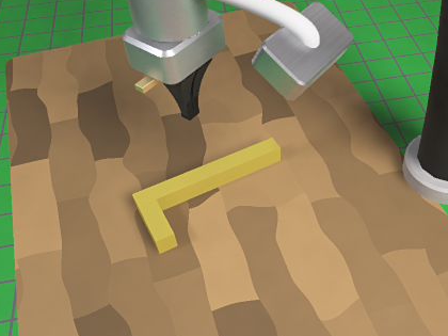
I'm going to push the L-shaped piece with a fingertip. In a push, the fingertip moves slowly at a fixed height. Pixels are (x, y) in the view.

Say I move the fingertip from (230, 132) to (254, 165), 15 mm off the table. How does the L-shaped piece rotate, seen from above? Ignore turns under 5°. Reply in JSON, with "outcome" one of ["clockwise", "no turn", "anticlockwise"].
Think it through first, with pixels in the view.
In the view, it goes mostly down.
The center of mass is at (198, 187).
The push's line passes right of the center of mass.
Pushing down, right of the center of mass, turns it clockwise.
Answer: {"outcome": "clockwise"}
